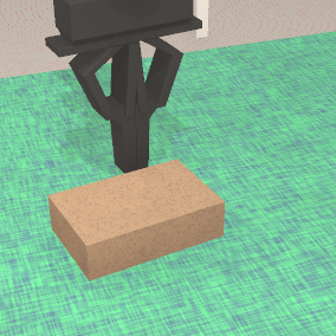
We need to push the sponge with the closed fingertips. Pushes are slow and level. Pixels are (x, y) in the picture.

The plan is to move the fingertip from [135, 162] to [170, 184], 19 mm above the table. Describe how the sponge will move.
It slides, and turns clockwise by about 20° (seen from above).
